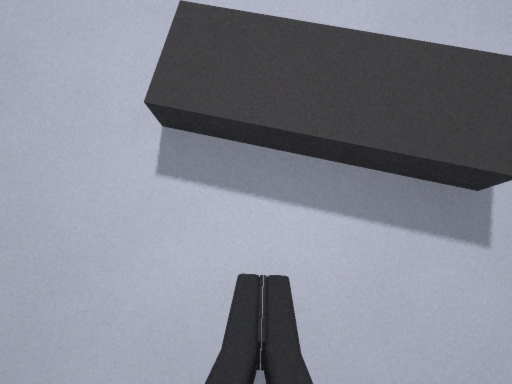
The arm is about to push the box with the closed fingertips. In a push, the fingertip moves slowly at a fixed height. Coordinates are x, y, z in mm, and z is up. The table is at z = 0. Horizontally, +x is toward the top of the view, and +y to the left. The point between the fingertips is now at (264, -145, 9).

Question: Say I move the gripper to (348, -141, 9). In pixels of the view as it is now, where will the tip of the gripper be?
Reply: (252, 98)

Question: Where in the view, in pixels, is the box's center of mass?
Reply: (327, 94)

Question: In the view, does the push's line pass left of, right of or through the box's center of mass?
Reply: Left of it

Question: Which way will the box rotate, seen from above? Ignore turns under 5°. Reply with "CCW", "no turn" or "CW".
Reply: CW
